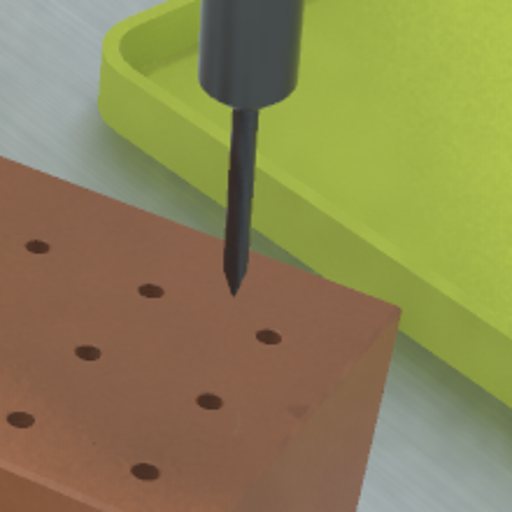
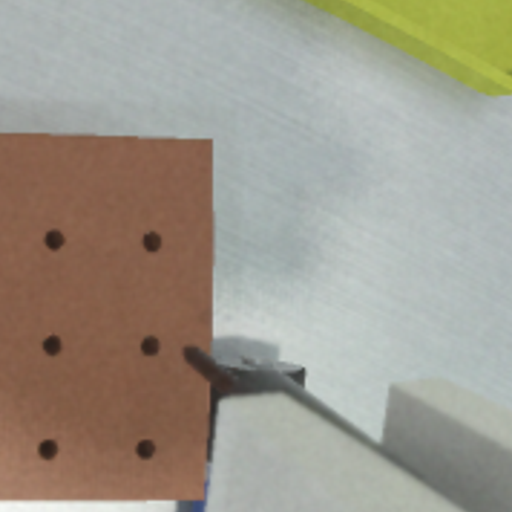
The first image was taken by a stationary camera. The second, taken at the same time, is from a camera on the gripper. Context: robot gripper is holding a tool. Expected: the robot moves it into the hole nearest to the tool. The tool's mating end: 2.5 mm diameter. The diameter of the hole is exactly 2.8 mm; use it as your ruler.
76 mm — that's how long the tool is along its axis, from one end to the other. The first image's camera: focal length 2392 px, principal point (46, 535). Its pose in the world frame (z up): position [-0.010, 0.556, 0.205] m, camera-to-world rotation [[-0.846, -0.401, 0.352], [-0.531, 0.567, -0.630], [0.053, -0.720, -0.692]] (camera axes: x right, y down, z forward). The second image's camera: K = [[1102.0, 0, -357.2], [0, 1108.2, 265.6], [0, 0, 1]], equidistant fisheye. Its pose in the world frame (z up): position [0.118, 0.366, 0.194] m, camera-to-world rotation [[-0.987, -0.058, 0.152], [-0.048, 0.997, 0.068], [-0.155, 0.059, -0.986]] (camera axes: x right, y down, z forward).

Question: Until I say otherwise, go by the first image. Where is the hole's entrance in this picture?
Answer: (210, 400)

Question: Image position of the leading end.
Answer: (233, 295)

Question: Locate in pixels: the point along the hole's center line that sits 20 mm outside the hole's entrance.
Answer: (237, 238)

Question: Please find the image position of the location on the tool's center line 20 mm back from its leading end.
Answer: (243, 140)

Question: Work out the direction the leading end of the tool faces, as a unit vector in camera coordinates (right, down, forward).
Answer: [0.01, 0.65, 0.76]

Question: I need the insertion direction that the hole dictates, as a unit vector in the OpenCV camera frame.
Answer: [-0.09, 0.76, 0.64]

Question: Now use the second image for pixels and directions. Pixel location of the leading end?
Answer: (183, 347)

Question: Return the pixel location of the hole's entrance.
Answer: (150, 346)

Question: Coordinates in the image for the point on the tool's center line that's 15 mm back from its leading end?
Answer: (221, 379)

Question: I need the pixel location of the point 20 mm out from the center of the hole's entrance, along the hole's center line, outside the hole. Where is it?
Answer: (198, 353)

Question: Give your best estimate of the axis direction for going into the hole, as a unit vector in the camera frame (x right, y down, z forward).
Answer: [0.15, 0.02, 0.99]

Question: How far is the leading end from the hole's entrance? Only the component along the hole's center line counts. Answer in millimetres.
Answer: 13 mm

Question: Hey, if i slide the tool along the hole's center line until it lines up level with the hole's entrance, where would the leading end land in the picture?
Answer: (153, 343)

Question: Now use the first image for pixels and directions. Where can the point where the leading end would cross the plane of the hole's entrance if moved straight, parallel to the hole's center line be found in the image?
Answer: (215, 400)

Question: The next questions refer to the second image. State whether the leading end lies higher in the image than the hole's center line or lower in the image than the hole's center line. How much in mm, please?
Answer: 0 mm

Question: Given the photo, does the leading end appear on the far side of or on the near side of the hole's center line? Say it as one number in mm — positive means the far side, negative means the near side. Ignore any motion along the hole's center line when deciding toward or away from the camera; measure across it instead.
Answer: 0

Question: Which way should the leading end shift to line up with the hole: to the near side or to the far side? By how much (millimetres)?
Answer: 0 mm

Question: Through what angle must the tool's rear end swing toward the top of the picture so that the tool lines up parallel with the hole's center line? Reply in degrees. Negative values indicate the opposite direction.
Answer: 11

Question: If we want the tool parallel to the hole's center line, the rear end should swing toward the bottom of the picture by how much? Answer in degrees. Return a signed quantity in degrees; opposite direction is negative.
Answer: -11
